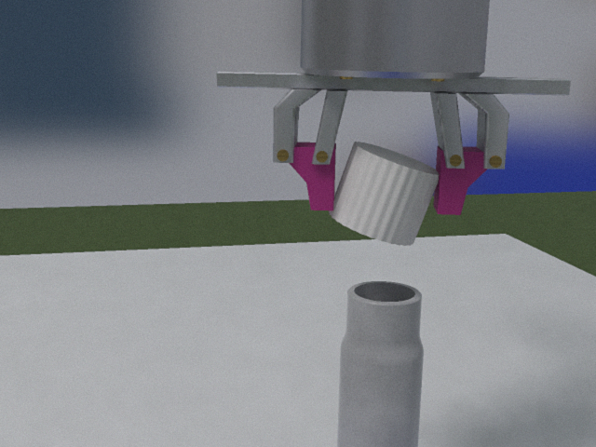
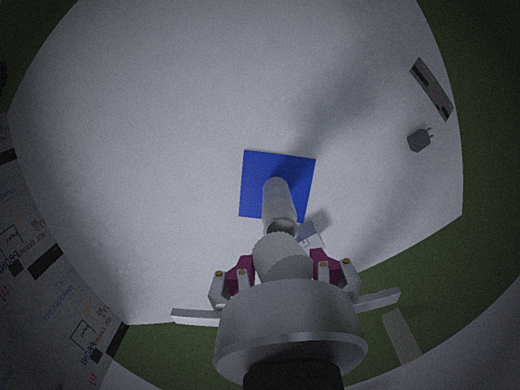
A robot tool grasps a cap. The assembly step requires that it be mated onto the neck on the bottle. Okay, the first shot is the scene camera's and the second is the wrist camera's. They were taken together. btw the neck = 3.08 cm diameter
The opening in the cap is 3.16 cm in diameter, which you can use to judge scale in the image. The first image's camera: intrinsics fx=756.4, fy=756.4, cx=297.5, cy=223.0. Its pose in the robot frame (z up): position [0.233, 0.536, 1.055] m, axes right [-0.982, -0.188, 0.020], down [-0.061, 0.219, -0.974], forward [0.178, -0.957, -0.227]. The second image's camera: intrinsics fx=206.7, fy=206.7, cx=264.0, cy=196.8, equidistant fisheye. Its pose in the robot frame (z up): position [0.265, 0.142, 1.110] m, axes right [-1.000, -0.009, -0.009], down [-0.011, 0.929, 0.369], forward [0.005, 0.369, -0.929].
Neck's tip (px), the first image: [384, 291]
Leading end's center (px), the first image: [371, 227]
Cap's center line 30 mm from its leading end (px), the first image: [397, 157]
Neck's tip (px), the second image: [281, 232]
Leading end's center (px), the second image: [274, 252]
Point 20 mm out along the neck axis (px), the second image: [282, 245]
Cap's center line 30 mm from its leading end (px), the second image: [290, 277]
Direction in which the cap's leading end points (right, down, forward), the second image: [-0.30, -0.33, 0.90]
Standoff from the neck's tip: 27.5 mm
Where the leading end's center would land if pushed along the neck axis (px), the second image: [273, 233]
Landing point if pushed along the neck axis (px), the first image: [368, 291]
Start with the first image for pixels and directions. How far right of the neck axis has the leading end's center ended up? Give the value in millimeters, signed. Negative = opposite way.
-6.6
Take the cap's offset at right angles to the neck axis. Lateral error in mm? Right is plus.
-6.6 mm
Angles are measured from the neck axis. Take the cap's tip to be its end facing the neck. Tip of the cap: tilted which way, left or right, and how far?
18° to the left
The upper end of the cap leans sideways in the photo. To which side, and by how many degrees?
Right, 18°
